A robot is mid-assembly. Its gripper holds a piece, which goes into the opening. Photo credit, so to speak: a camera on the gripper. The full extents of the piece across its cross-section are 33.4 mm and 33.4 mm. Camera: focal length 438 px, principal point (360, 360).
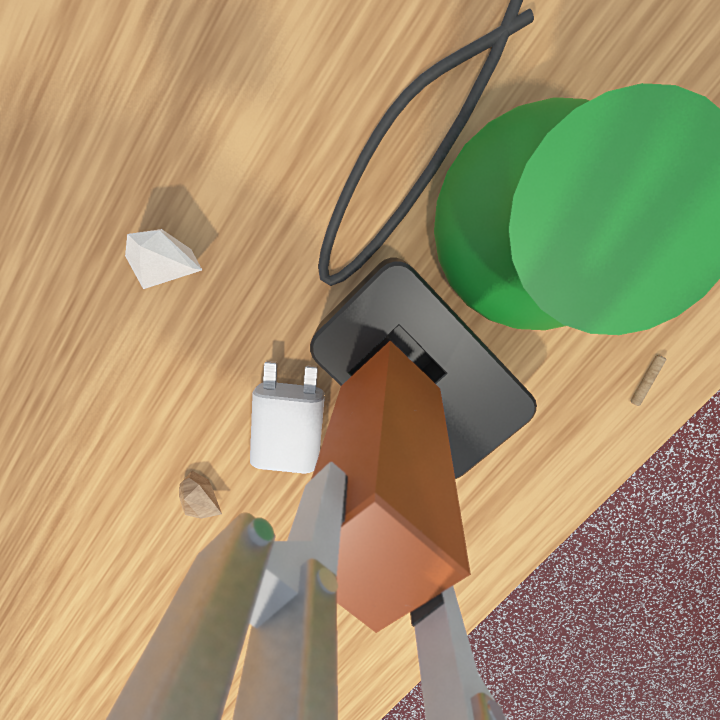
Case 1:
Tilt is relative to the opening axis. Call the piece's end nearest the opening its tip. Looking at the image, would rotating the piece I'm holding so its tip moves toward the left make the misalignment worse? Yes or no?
No

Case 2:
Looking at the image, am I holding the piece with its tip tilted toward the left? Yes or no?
No

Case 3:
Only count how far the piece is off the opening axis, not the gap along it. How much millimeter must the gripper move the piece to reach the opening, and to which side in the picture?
4.7 mm to the right

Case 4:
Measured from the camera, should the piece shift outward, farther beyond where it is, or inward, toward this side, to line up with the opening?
Inward

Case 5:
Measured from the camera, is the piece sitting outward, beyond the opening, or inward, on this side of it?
Outward

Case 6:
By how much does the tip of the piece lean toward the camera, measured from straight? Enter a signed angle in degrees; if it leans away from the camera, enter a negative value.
5°

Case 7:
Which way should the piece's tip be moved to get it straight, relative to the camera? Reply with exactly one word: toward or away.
away

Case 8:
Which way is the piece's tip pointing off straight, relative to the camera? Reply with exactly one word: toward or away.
toward
